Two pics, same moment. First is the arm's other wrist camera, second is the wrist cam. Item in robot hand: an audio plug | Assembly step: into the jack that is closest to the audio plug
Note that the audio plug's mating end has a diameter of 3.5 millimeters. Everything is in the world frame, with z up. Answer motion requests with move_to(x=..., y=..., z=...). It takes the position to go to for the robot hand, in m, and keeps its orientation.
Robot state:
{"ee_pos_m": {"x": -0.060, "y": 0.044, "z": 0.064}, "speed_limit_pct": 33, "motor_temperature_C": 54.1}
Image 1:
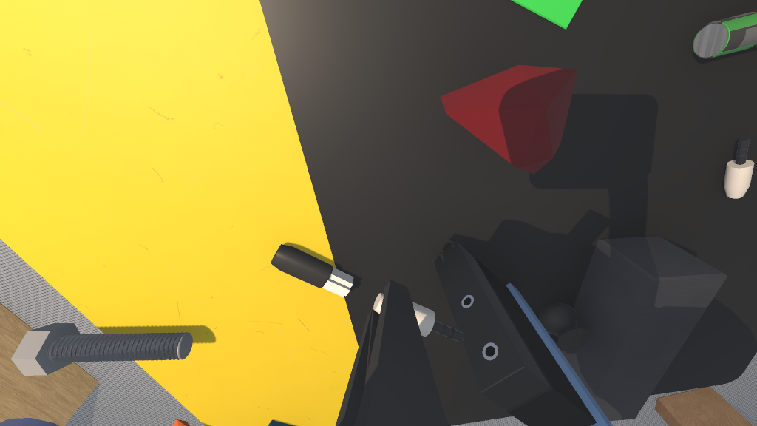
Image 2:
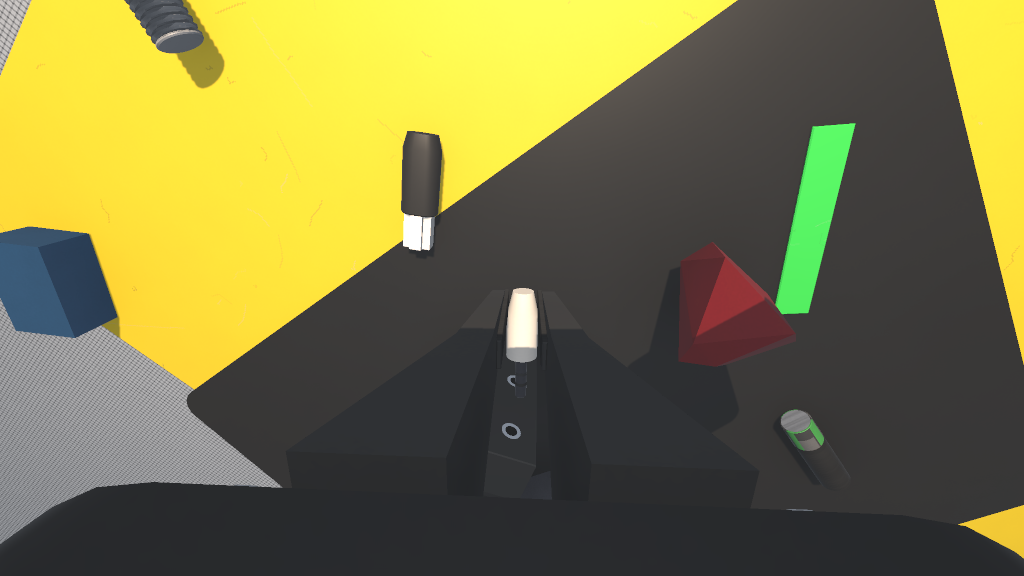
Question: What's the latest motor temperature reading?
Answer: 54.1 C
